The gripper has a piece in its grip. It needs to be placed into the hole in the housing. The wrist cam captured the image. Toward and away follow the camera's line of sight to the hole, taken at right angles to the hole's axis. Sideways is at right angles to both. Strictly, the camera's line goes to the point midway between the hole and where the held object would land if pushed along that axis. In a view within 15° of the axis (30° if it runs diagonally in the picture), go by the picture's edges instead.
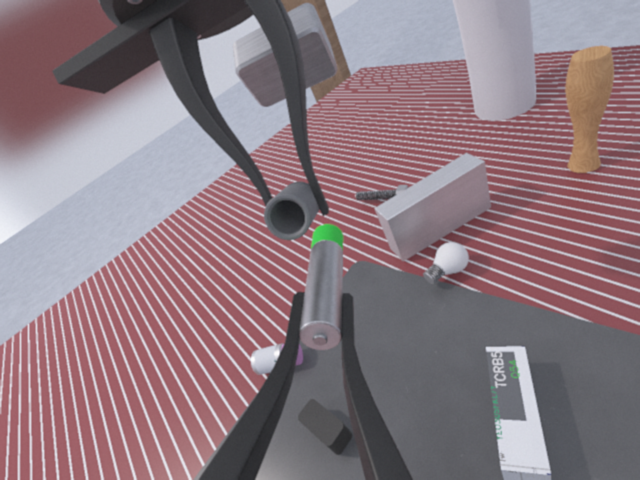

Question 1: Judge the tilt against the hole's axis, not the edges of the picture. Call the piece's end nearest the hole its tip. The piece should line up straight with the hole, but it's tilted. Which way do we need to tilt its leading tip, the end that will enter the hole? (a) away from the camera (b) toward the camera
a

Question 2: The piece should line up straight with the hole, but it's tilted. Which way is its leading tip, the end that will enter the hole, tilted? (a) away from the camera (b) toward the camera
b

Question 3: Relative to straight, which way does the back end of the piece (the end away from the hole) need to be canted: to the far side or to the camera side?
Camera side

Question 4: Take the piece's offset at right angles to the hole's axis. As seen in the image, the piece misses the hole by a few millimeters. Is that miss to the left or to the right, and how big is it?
To the right, 16 mm

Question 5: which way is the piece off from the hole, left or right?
right

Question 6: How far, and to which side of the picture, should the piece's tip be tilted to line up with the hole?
11° to the right

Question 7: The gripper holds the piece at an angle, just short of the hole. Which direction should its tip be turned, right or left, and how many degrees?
Right, 11 degrees

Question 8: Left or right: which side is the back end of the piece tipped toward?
Right
